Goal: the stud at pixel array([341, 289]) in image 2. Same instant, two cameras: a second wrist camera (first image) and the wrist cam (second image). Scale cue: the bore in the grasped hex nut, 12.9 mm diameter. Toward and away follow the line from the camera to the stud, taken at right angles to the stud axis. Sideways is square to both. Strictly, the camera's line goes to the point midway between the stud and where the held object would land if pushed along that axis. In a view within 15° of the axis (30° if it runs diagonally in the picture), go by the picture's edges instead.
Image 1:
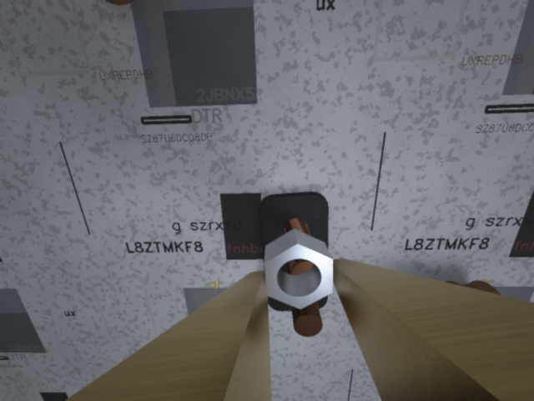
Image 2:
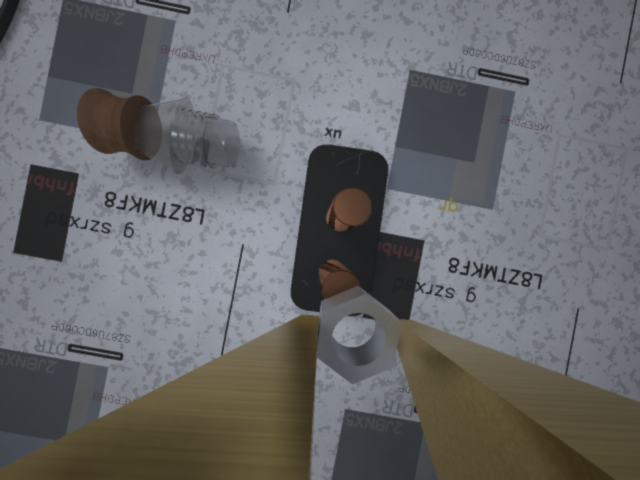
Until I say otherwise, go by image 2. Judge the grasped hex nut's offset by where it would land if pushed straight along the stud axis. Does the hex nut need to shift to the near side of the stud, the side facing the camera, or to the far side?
near
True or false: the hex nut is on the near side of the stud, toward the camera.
False
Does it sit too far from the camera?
Yes.
